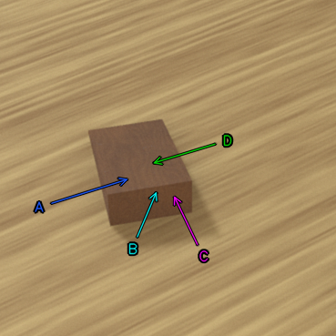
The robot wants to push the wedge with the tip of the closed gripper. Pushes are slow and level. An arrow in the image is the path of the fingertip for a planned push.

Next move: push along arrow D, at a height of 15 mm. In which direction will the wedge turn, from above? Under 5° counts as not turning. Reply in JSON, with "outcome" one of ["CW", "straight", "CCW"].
{"outcome": "straight"}
